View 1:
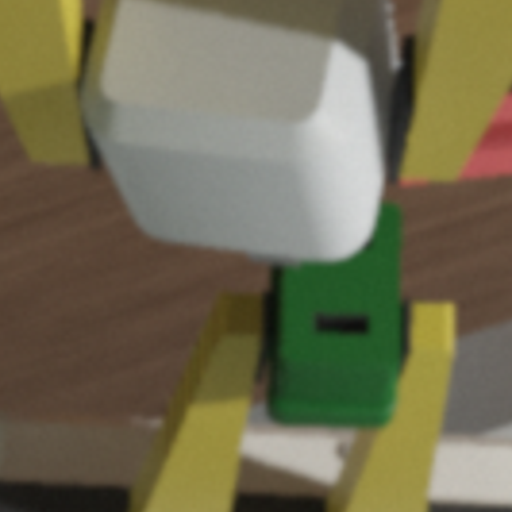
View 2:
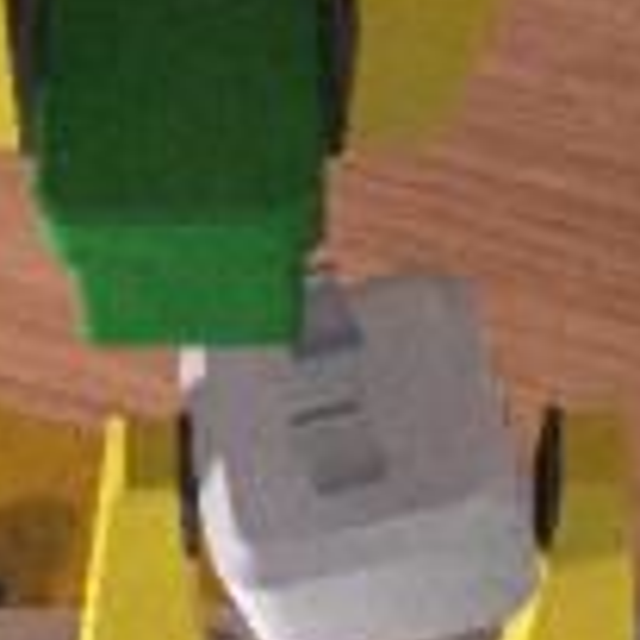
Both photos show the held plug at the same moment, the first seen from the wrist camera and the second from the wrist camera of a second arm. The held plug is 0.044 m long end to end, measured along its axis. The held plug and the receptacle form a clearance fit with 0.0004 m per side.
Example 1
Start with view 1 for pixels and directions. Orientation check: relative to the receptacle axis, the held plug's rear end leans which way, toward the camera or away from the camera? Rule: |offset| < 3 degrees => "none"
none
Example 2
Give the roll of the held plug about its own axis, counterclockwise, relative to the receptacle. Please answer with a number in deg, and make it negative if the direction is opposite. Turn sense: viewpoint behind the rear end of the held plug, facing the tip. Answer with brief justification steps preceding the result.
Across its tip, its midline runs from (261, 208) to (311, 215)
Matched to the receptacle, that would run from (261, 212) to (312, 211)
So it's rolled about 10° clockwise
So: -10
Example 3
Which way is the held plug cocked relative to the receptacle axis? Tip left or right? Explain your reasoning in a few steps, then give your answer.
Tip at (286, 212)
30 mm back along its center line: (248, 87)
If it were straight, that would be at (298, 85)
The difference has a component of 48.5 px left
At about 9.45 px/mm, that's 48.5 / 9.45 = 5.1 mm
Its rear end leans asin(5.1 / 30) = 10° that way, so its tip points right
So: Right
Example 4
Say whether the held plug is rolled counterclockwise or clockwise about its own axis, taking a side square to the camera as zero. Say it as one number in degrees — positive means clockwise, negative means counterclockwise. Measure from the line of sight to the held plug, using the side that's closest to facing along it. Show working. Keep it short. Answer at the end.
Across its tip, its midline runs from (261, 208) to (311, 215)
Square to the camera, that would run from (262, 219) to (311, 204)
So it's rolled about 27° clockwise
So: 27
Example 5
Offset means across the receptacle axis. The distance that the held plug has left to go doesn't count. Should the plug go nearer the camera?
No
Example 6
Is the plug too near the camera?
Yes
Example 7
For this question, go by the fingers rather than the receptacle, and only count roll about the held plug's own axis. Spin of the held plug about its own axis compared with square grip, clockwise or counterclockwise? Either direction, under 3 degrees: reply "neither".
Clockwise
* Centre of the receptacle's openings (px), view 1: (342, 280)
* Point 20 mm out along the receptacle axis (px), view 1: (354, 215)
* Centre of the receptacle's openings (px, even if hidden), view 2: (194, 195)
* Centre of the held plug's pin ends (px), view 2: (310, 344)
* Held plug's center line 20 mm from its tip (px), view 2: (348, 434)
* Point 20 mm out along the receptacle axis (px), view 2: (204, 307)
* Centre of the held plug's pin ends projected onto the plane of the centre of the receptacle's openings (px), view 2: (310, 214)
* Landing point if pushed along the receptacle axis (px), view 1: (279, 289)
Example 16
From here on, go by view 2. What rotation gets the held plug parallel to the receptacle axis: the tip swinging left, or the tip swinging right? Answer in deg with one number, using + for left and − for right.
-10
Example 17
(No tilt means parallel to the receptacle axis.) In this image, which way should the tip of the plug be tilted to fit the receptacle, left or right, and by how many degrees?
Right, 10 degrees
